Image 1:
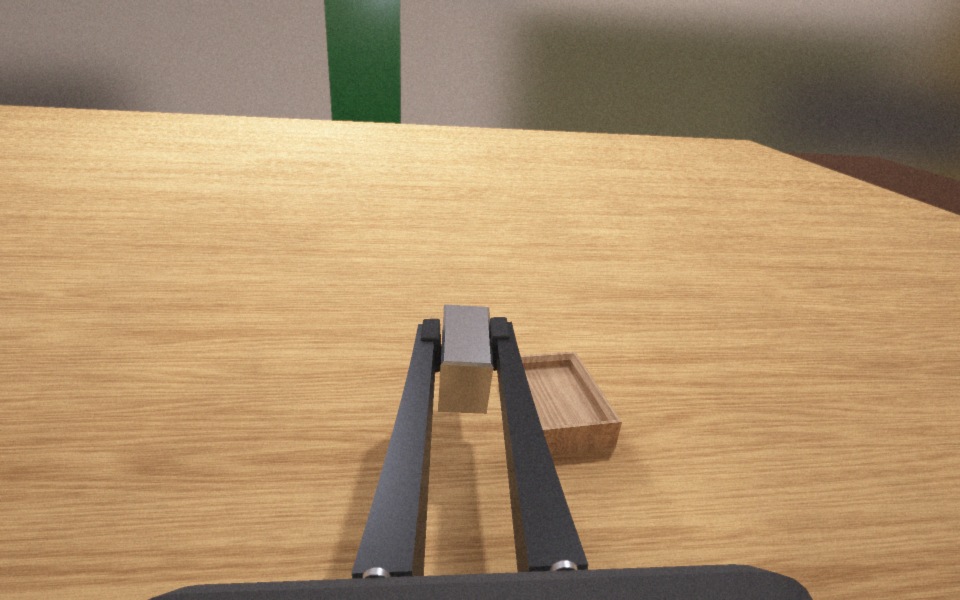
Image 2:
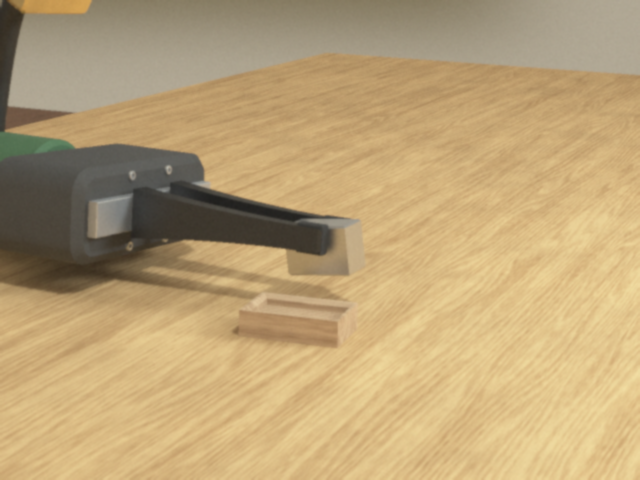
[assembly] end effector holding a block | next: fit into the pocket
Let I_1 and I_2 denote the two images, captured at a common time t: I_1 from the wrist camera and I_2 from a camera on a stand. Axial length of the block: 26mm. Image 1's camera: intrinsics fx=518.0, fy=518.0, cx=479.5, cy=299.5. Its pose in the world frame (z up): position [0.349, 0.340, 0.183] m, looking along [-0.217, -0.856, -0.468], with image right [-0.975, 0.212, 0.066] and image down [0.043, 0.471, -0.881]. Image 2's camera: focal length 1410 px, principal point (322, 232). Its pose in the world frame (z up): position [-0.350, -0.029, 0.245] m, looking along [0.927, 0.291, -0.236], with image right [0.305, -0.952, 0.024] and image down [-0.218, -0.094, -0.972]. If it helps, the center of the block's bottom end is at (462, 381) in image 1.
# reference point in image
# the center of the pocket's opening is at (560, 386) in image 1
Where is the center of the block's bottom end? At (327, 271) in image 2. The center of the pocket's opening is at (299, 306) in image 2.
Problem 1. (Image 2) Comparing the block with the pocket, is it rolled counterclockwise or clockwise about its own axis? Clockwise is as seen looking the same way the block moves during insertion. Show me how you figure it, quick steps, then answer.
Across its leading end, its midline runs from (298, 271) to (356, 272)
Matched to the pocket, that would run from (296, 272) to (358, 270)
So it's rolled about 10° clockwise
So: clockwise

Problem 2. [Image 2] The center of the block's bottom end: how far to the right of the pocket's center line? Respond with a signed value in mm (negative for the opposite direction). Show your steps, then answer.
Leading end at (327, 271), pocket at (299, 306)
Gap along the axis ≈ 6.4 mm
Pushed straight in, it lands at (326, 284)
Its miss has a component of 27.1 px right
Scale that way ≈ 2.02 px/mm
Offset = 27.1 / 2.02 = 13.4 mm
So: 13.4

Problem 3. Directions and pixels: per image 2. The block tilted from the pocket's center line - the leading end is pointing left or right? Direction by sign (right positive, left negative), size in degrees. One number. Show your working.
Leading end at (327, 271)
20 mm back along its center line: (323, 233)
If it were straight, that would be at (328, 233)
The difference has a component of 5.0 px left
At about 1.98 px/mm, that's 5.0 / 1.98 = 2.5 mm
Its tail end leans asin(2.5 / 20) = 7° that way, so its leading end points right
So: 7

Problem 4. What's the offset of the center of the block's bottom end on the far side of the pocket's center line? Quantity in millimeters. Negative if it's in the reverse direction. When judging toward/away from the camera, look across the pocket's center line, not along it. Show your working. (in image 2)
Image 2: leading end at (327, 271), pocket at (299, 306)
Image 1: leading end at (462, 381), pocket at (560, 386)
Let g be the gap along the axis, d the offset away from image 2's camera, and s the offset to the right in image 2
s ≈ 13.5 mm
In image 2 it looks 17.8 mm out along the axis: 0.96 g + 0.29 d = 17.8
In image 1 it looks -38.8 mm across the axis (right is positive): -0.72 d - 0.69 s = -38.8
Solving: g = 6.2 mm, d = 41.0 mm
So: 41.0
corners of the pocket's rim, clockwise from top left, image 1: (517, 359), (571, 356), (610, 416), (548, 422)
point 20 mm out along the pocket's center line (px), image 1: (567, 346)
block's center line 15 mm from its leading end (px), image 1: (465, 353)
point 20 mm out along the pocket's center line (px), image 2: (300, 266)
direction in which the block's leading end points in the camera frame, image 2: [0.10, 0.98, 0.19]
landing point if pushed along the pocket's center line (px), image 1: (461, 394)
